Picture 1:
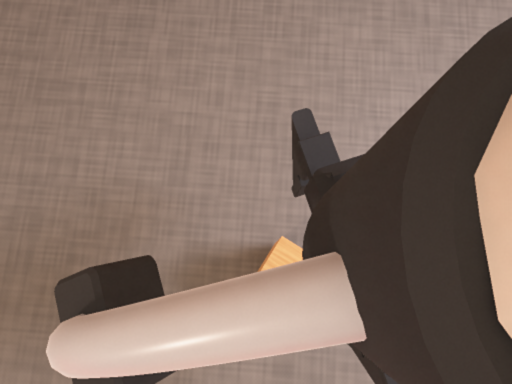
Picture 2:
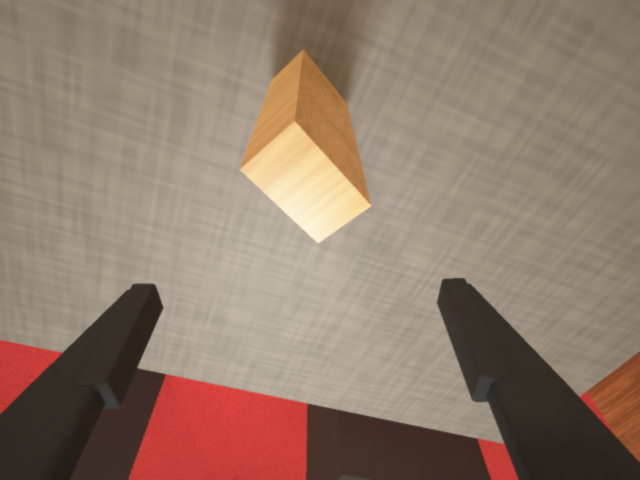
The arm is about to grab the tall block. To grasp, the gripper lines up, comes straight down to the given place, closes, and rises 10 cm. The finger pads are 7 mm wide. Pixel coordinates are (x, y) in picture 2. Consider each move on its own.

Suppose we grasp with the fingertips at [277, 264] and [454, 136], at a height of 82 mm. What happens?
The fingers miss it, and close on air.

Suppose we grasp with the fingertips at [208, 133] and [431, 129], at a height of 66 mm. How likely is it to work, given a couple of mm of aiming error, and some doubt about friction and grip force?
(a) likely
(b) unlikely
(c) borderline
a

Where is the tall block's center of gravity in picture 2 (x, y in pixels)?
[309, 127]

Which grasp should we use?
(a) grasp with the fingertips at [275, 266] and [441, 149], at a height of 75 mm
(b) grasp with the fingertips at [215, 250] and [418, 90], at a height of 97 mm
(b)

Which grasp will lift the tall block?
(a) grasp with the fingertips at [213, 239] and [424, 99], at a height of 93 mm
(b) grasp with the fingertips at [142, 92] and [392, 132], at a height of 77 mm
(a)

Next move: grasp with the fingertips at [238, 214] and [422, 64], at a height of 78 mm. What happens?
It's held firmly, and lifts cleanly.
